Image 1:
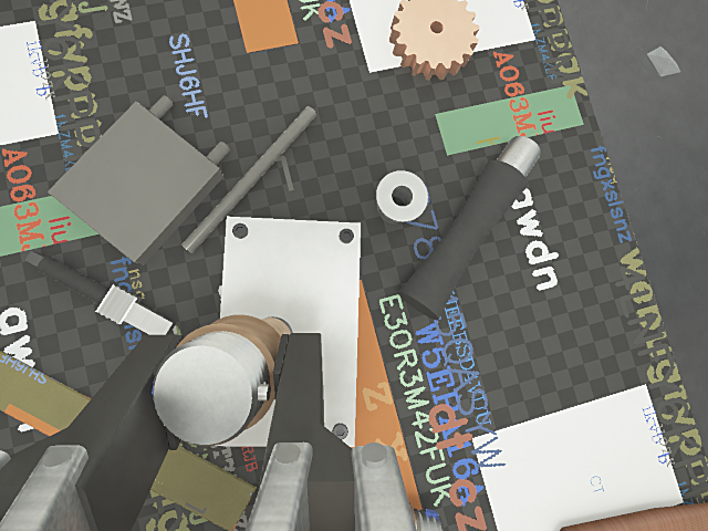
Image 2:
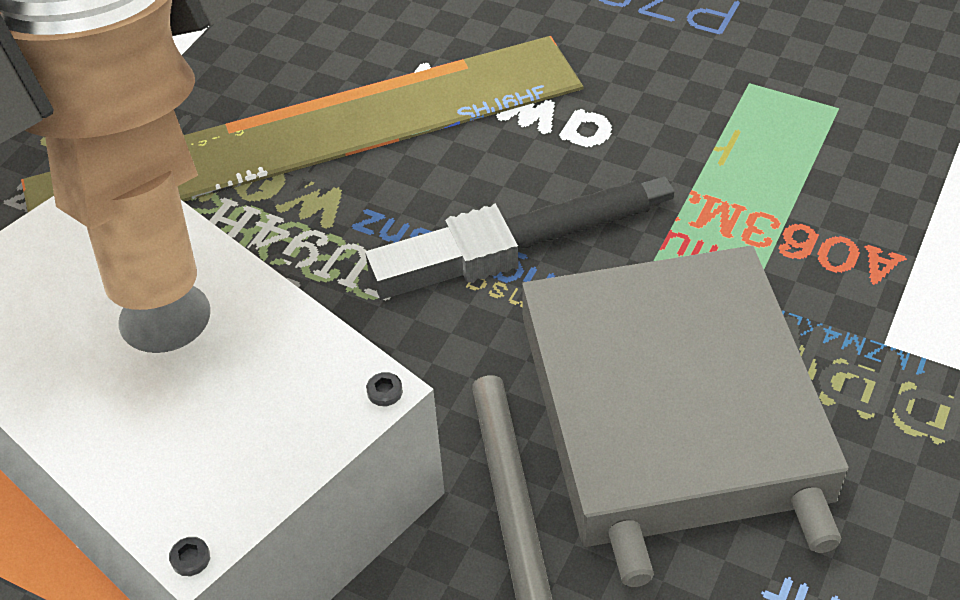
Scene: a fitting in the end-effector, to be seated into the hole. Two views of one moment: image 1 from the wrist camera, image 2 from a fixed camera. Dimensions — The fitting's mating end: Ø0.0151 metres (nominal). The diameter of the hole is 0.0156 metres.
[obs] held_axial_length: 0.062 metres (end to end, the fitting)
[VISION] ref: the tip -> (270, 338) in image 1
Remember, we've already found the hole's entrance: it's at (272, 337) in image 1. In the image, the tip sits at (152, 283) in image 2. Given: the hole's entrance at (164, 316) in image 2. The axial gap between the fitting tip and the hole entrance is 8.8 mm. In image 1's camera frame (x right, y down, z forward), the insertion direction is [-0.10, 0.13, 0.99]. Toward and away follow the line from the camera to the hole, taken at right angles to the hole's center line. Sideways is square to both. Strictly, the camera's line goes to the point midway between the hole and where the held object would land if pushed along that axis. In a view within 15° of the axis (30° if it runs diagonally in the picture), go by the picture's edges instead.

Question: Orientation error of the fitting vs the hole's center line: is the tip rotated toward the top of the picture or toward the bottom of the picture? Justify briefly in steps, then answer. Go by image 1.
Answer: Tip at (270, 338)
50 mm back along its center line: (222, 379)
If it were straight, that would be at (255, 344)
The difference has a component of 35.2 px toward the bottom of the picture
At about 4.15 px/mm, that's 35.2 / 4.15 = 8.5 mm
Its rear end leans asin(8.5 / 50) = 10° that way, so its tip points toward the top of the picture
Answer: Up
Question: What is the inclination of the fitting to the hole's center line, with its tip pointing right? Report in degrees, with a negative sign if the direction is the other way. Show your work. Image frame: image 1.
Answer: Tip at (270, 338)
50 mm back along its center line: (222, 379)
If it were straight, that would be at (255, 344)
The difference has a component of 33.1 px left
At about 4.15 px/mm, that's 33.1 / 4.15 = 8.0 mm
Its rear end leans asin(8.0 / 50) = 9° that way, so its tip points right
Answer: 9
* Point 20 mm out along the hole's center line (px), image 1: (267, 339)
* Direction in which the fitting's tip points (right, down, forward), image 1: [0.06, -0.04, 1.00]
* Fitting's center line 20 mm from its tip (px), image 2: (124, 179)
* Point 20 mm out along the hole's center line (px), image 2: (136, 236)
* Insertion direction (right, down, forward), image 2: [0.04, 0.64, 0.77]
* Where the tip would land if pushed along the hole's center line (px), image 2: (164, 316)
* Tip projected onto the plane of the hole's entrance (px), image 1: (272, 337)
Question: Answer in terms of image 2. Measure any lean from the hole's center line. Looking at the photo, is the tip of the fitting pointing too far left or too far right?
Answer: It's pointing too far left.
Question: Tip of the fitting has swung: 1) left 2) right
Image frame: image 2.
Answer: 1
